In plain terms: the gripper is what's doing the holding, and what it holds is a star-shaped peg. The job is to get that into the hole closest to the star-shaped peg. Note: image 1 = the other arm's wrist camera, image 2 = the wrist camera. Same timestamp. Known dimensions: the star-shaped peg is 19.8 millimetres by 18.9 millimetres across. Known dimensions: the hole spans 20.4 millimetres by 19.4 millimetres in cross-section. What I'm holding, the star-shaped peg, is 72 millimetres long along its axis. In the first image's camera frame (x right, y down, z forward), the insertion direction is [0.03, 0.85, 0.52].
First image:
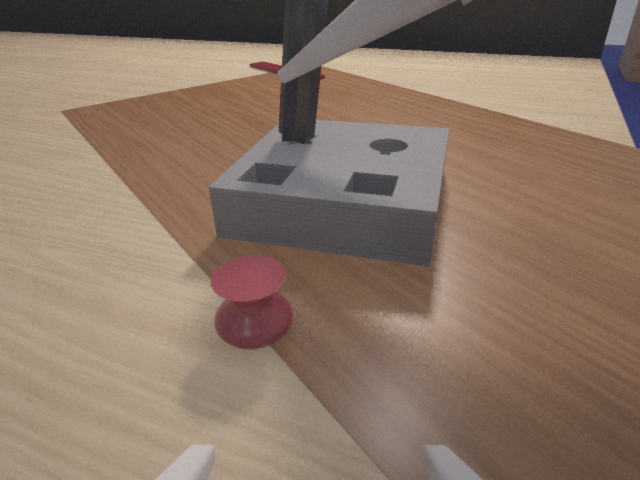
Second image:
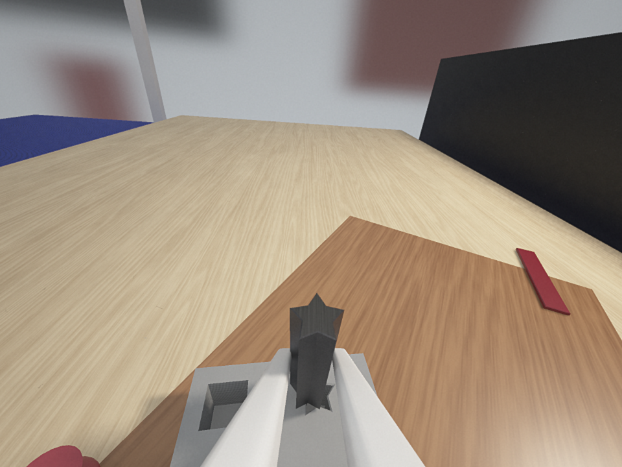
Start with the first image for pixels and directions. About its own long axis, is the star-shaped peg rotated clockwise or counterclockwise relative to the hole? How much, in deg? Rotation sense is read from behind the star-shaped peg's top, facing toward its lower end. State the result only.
clockwise, 7°
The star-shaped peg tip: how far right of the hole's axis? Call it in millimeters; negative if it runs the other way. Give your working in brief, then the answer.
Lower end at x=295, y=137, hole at x=299, y=138
Gap along the axis ≈ 2.3 mm
Pushed straight in, it lands at x=295, y=141
Its miss has a component of 3.7 px left
Scale that way ≈ 1.84 px/mm
Offset = 3.7 / 1.84 = 2.0 mm
Answer: -2.0
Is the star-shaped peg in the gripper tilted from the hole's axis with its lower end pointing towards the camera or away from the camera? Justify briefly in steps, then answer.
If it were straight, the star-shaped peg would be seen about 70° from end-on
It's seen about 66° from end-on
Its top leans 70 - 66 = 4° towards the camera, so its lower end points away from the camera
Answer: away
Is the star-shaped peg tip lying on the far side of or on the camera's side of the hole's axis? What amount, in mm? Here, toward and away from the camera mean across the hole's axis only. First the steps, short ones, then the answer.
The first image: lower end at x=295, y=137, hole at x=299, y=138
The second image: lower end at x=307, y=390, hole at x=316, y=393
Let g be the gap along the axis, d the offset away from the first image's camera, and s the offset to the right in the first image
s ≈ -2.0 mm
In the first image it looks 0.8 mm out along the axis: 0.94 g + 0.34 d = 0.8
In the second image it looks -4.4 mm across the axis (right is positive): 0.8 d + 0.6 s = -4.4
Solving: g = 2.3 mm, d = -4.0 mm
Answer: camera's side, 4.0 mm
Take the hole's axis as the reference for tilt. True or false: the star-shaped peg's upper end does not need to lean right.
true
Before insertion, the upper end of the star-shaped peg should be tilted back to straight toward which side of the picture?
Left
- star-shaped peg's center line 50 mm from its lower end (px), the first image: x=302, y=38
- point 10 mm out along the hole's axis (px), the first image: x=298, y=120
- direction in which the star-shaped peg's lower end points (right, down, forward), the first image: [-0.10, 0.81, 0.58]
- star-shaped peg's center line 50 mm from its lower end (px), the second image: x=313, y=346
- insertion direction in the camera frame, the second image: [-0.06, 0.85, 0.53]
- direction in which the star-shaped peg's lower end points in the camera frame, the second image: [-0.05, 0.77, 0.64]
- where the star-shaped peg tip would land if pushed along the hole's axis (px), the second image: x=307, y=393
